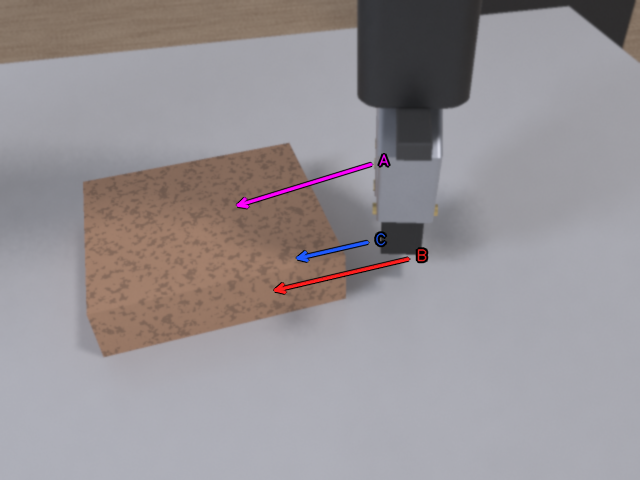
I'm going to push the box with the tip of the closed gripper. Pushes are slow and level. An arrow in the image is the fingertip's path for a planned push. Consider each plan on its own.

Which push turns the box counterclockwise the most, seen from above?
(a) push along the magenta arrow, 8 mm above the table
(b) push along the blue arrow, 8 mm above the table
(a)
